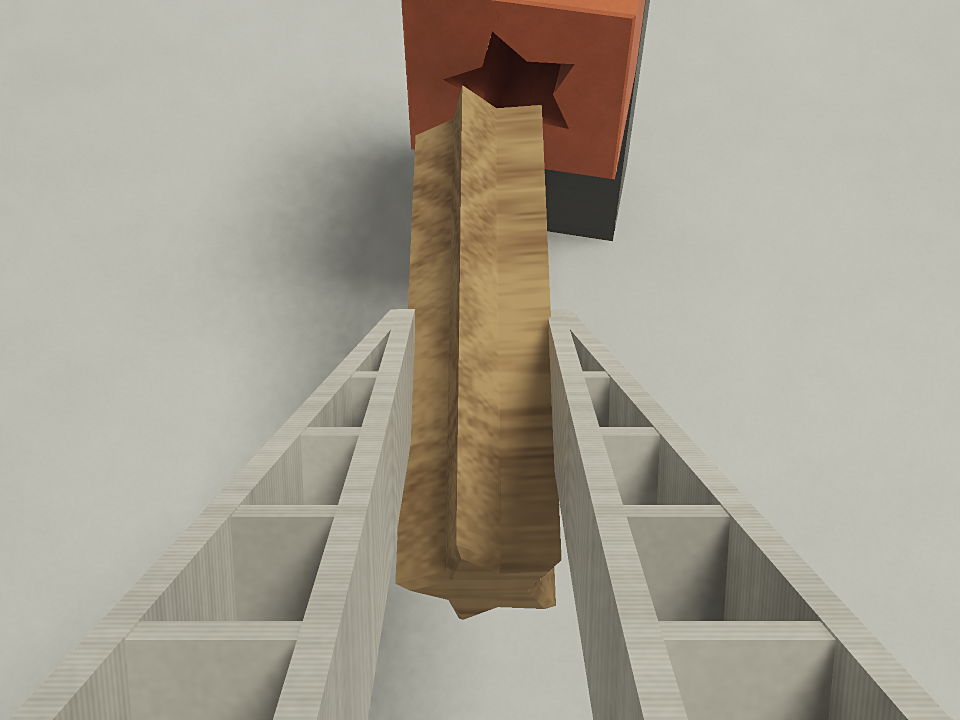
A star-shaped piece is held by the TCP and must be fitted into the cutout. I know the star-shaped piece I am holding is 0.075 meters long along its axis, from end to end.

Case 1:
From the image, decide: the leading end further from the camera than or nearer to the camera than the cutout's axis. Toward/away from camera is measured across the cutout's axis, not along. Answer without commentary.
Further
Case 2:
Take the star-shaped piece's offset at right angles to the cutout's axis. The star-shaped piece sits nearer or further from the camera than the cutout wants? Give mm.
Further, 3.9 mm.
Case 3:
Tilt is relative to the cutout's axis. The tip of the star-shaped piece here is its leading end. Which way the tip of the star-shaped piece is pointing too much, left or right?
It points too much to the left.
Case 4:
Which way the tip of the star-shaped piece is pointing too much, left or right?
It points too much to the left.
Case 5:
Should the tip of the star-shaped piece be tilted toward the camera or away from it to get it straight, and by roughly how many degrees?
Toward the camera, 2.7°
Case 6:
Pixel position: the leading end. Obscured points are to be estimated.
[484, 131]
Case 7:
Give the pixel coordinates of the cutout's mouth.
[513, 89]
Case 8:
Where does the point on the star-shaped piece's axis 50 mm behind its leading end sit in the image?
[485, 409]
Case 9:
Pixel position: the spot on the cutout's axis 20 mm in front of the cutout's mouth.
[487, 184]
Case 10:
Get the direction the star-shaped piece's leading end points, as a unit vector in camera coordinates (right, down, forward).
[0.00, -0.81, 0.59]
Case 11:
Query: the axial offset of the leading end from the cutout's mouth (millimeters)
6.2 mm
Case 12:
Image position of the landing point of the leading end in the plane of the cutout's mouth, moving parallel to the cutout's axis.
[492, 103]
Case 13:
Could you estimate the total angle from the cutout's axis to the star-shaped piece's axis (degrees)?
11.6°
